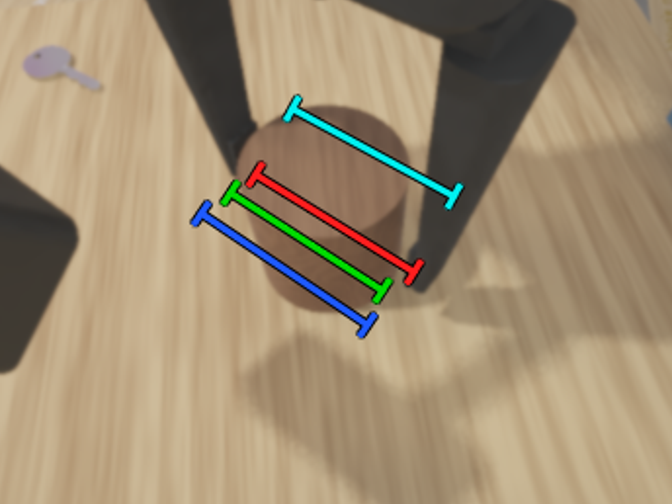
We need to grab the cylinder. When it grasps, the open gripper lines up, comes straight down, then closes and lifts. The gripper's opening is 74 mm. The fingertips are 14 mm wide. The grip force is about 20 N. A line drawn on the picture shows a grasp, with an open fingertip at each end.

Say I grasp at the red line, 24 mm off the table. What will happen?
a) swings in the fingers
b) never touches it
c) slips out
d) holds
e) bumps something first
d
